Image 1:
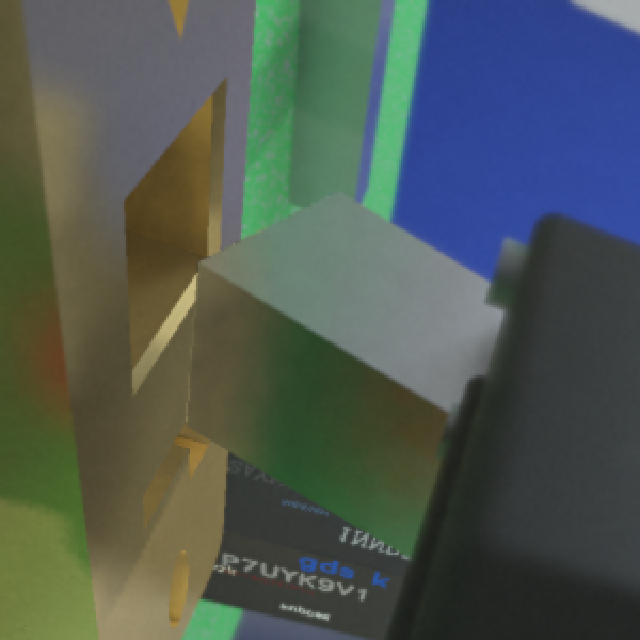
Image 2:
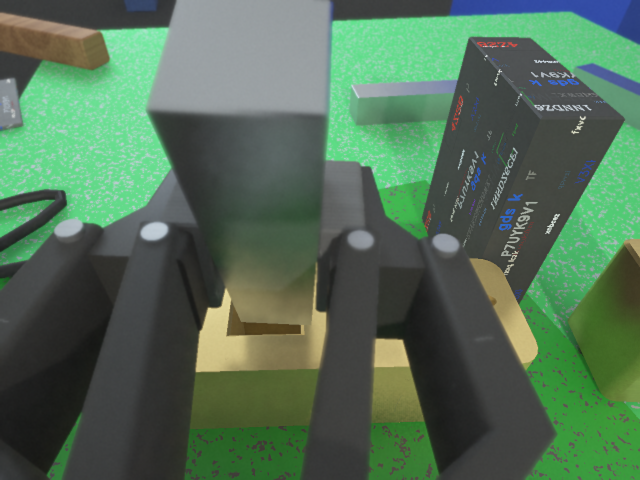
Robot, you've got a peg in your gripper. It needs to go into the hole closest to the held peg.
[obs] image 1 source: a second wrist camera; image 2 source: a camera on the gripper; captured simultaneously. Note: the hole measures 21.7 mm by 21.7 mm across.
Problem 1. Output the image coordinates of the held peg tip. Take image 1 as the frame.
(260, 305)

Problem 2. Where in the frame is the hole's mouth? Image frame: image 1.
(180, 236)

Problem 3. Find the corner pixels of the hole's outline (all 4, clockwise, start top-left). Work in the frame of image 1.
(223, 88), (216, 260), (137, 383), (129, 204)

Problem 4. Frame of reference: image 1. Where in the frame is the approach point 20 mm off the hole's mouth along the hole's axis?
(381, 305)

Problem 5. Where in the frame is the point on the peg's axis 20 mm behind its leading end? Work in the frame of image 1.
(424, 403)

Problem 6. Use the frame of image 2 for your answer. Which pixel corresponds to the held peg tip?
(279, 290)

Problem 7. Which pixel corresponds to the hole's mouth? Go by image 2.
(267, 304)

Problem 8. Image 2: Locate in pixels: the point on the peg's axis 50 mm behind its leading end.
(268, 208)

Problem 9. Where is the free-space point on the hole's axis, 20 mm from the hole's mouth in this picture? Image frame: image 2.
(263, 262)

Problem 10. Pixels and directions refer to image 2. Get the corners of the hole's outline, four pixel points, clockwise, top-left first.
(236, 279), (300, 278), (301, 332), (229, 333)

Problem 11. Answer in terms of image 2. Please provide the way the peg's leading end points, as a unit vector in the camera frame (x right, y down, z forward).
[-0.04, 0.45, 0.89]

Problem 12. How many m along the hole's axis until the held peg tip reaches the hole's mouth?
0.0084 m

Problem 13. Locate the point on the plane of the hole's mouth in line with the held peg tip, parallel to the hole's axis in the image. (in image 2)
(280, 307)

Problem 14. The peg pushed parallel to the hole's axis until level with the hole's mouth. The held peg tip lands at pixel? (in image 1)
(174, 277)

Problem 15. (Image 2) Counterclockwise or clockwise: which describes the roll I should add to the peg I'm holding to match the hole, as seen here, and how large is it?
Counterclockwise, 4.0°.

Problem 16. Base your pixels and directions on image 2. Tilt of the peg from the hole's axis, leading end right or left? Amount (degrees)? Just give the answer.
right, 2.0 degrees

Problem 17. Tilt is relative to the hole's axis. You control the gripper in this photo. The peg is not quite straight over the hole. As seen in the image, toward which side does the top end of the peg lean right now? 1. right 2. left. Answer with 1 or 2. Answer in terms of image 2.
2

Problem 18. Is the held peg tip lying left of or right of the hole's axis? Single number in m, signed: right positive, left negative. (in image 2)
0.0041

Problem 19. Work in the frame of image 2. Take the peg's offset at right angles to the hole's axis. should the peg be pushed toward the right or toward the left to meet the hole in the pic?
toward the left

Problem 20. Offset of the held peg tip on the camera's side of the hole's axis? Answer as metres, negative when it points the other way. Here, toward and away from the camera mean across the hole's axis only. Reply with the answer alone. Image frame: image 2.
0.0017

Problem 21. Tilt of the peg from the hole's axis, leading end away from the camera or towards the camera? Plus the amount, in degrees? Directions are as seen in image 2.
away, 19.5 degrees

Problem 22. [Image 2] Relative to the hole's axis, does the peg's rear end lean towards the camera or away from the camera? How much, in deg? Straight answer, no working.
towards, 19.5 degrees
